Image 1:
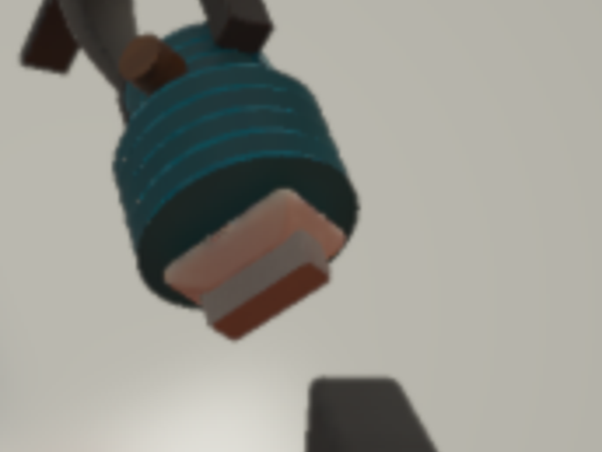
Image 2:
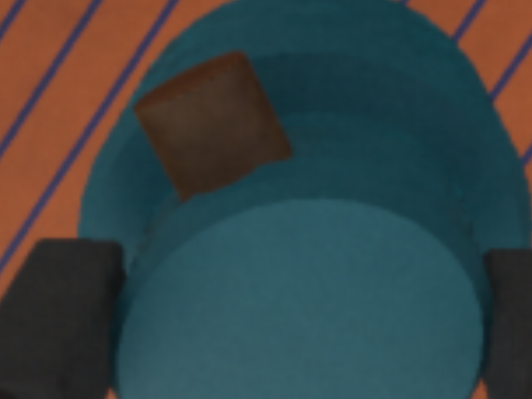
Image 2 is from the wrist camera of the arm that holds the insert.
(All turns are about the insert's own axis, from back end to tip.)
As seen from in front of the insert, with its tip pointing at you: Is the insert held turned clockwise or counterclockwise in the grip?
Clockwise

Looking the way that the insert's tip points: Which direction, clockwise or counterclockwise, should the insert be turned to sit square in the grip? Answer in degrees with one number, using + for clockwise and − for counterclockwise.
27

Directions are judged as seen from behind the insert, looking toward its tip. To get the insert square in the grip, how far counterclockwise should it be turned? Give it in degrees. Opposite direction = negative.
-27
